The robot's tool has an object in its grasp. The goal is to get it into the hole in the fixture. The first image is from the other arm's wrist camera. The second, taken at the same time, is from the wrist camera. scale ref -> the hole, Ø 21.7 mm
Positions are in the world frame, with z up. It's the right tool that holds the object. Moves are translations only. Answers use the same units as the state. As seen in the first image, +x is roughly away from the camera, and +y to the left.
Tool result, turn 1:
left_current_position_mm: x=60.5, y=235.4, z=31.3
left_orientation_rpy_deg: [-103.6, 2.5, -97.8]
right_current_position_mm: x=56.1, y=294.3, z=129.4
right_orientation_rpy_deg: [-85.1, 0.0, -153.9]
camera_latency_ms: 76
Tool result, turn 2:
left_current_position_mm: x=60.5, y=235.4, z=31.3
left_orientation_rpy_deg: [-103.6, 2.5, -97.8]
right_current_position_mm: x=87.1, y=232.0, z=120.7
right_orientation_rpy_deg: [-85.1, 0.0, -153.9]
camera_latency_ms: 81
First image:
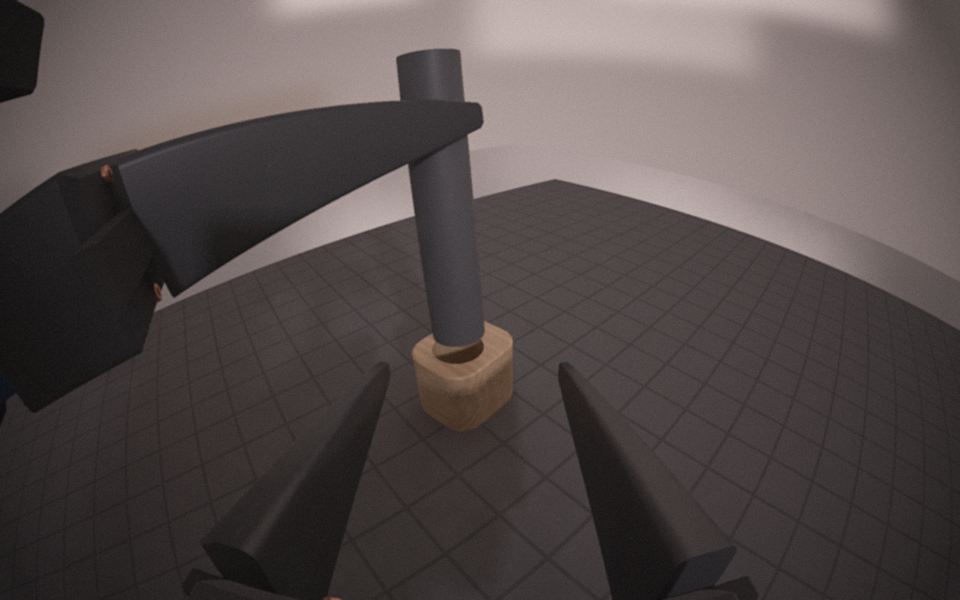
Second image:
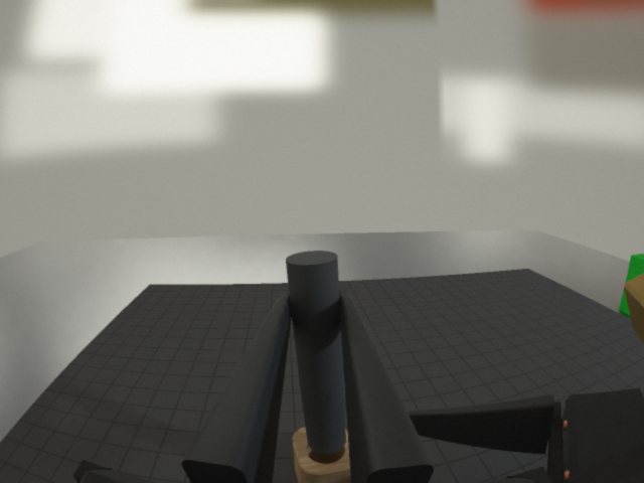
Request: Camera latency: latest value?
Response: 81 ms
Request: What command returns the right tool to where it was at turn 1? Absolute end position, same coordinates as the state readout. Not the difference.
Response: x=56.1, y=294.3, z=129.4
